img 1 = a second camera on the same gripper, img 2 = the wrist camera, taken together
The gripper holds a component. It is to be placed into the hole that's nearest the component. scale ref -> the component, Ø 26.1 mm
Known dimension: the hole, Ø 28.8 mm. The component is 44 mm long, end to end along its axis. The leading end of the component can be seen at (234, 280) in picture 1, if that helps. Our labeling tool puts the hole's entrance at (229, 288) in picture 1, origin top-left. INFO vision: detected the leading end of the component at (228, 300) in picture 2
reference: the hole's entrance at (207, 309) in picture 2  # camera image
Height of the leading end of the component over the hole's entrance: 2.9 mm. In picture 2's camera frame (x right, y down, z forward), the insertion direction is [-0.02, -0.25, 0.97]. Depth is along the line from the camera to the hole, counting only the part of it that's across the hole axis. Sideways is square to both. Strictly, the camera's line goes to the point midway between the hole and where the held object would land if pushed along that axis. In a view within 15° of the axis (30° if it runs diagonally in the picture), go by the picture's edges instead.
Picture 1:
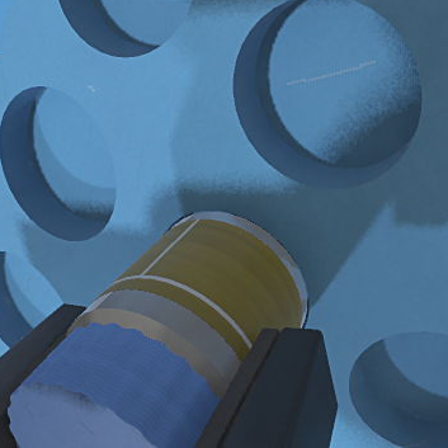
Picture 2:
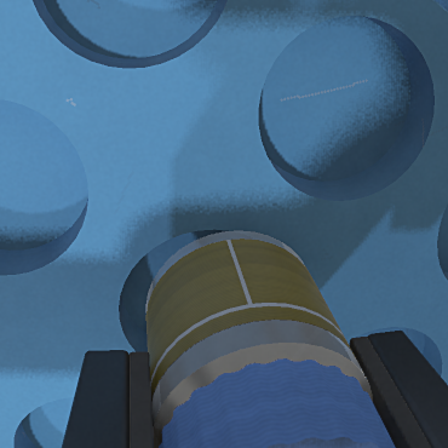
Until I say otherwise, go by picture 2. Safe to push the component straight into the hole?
Not yet. Shift the component 3.7 mm left and 2.5 mm to the far side. Then push it straight in.
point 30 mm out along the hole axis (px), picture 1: (148, 398)
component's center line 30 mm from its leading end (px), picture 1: (150, 395)
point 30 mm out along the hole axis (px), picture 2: (234, 435)
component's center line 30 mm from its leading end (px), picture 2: (265, 430)
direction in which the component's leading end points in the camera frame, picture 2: [-0.02, -0.25, 0.97]
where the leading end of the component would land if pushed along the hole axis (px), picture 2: (226, 291)
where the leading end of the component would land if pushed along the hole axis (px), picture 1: (241, 272)
